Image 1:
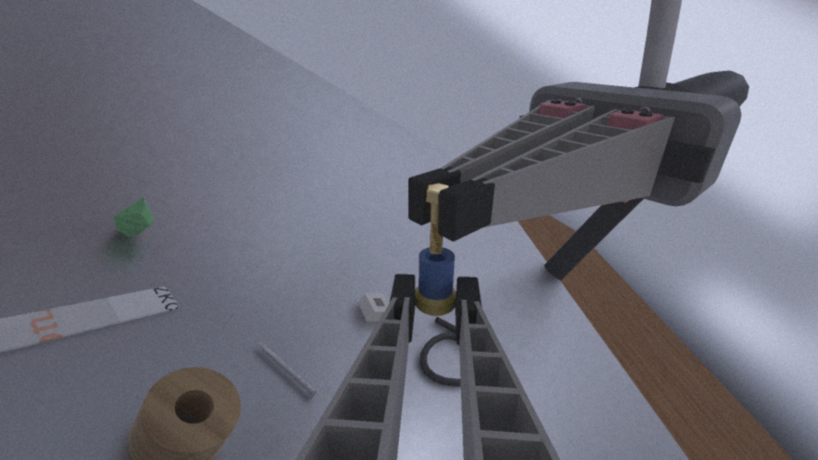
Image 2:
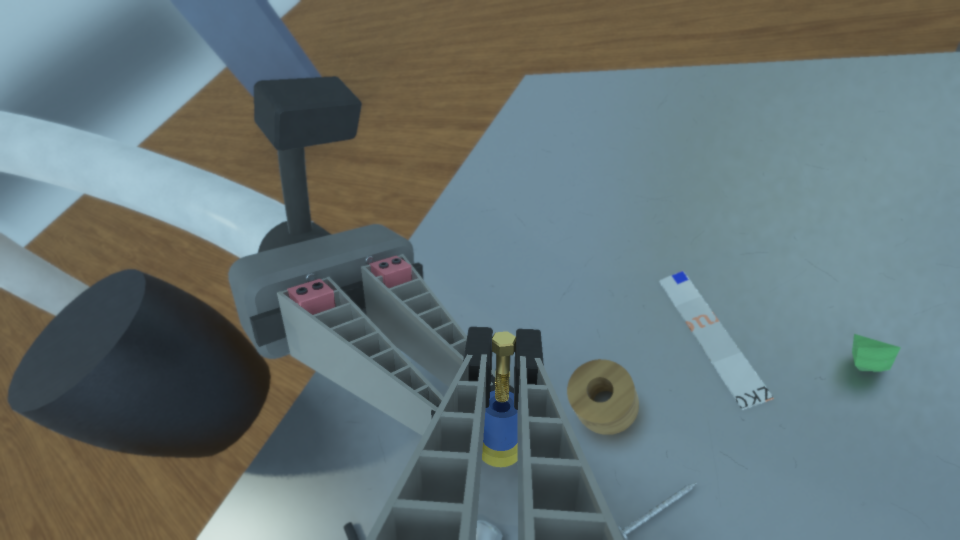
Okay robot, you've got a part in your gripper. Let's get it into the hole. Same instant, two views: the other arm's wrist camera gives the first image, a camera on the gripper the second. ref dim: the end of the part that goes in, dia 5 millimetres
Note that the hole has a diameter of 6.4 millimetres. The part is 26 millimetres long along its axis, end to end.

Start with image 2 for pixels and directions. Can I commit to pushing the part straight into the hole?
Yes. It's lined up and straight, so guide it straight in.
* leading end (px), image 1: (436, 251)
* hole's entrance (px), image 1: (436, 255)
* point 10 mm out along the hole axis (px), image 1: (437, 232)
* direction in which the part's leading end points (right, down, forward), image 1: [0.01, 0.88, 0.47]
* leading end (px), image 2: (501, 397)
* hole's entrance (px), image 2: (501, 403)
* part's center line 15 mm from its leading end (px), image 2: (503, 363)
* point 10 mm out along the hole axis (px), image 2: (502, 381)
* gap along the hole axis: 2 mm
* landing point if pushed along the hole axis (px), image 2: (501, 402)
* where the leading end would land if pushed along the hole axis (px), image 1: (435, 255)
